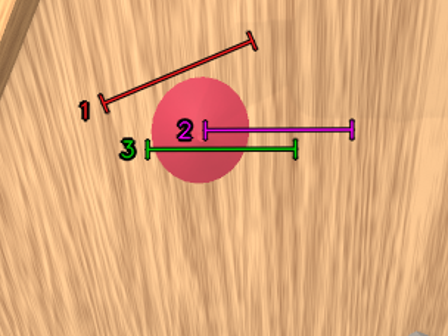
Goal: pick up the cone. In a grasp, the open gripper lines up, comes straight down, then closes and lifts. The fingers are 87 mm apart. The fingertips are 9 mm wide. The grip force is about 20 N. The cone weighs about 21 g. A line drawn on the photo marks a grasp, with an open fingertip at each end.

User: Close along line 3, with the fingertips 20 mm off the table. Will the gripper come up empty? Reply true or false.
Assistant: true
